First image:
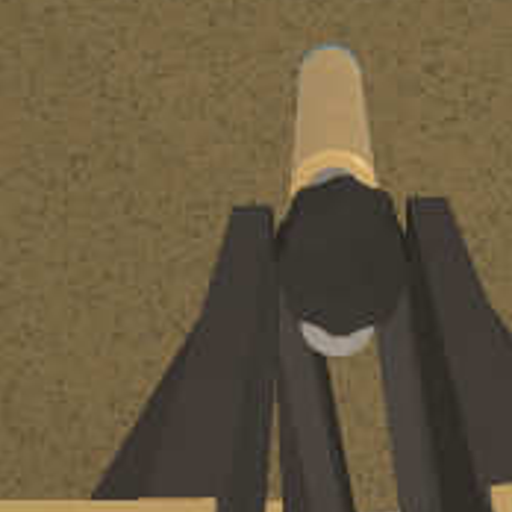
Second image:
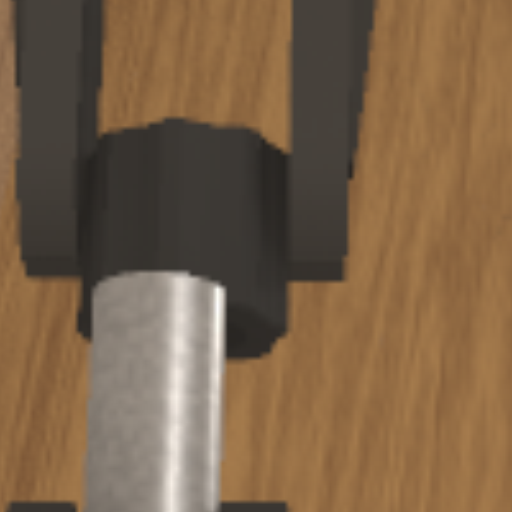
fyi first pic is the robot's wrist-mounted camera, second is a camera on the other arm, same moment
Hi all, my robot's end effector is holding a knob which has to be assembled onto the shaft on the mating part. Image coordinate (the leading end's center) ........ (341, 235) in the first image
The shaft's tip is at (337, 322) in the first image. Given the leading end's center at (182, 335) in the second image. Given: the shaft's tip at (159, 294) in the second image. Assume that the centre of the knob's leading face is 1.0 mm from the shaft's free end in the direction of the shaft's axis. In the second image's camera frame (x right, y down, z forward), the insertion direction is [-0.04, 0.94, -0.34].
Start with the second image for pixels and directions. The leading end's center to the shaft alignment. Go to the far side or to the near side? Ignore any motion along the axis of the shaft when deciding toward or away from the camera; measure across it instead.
near side
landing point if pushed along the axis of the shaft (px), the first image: (341, 233)
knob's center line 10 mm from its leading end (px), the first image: (342, 262)
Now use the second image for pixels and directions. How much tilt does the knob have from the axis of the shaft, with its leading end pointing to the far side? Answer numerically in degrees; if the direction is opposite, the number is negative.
0
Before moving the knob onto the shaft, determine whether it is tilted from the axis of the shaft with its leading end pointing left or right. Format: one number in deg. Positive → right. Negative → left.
0
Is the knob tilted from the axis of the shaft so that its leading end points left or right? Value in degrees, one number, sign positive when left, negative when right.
0
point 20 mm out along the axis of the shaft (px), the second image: (169, 28)
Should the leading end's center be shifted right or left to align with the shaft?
left
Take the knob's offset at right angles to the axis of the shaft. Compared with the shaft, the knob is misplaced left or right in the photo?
Right
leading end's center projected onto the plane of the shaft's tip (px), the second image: (182, 348)
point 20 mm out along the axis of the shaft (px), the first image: (339, 386)
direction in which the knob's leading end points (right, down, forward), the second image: [-0.04, 0.94, -0.34]
